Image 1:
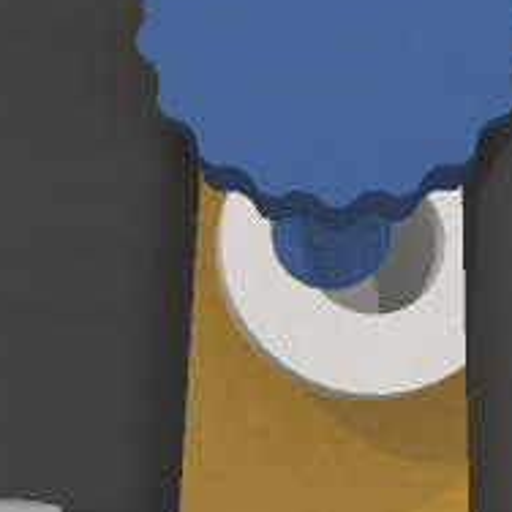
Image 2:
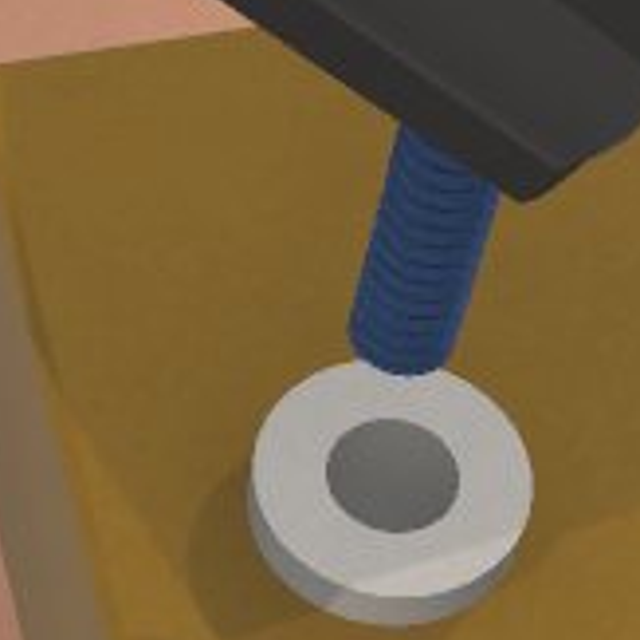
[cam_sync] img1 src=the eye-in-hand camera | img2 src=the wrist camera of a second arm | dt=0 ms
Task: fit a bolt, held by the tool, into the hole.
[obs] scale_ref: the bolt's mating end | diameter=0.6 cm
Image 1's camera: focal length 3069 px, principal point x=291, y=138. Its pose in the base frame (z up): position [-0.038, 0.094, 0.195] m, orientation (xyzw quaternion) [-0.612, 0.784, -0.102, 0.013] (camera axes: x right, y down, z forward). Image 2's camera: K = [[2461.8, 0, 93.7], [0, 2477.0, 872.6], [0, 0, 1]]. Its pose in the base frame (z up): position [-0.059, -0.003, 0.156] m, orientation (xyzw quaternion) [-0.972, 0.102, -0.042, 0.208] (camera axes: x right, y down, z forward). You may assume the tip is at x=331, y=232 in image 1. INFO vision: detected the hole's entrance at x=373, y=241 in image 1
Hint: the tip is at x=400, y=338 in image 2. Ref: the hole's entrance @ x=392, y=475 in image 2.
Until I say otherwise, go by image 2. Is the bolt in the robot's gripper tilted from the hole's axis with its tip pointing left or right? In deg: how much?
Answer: 1° left
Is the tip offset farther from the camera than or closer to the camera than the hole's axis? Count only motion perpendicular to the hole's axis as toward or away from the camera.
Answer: farther
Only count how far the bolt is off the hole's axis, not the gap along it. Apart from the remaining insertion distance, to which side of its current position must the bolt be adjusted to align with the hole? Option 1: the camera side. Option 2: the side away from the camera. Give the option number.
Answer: 1
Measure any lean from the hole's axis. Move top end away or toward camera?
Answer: toward
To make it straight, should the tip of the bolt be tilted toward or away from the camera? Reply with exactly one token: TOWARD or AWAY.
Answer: AWAY
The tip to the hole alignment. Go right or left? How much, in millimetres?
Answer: 1.5 mm right
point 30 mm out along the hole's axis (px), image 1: x=465, y=139
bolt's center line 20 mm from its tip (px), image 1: x=332, y=142
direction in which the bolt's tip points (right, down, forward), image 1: [0.01, 0.22, 0.98]
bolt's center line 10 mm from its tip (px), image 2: x=439, y=199
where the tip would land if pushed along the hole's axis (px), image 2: x=378, y=427
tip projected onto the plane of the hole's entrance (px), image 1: x=312, y=256
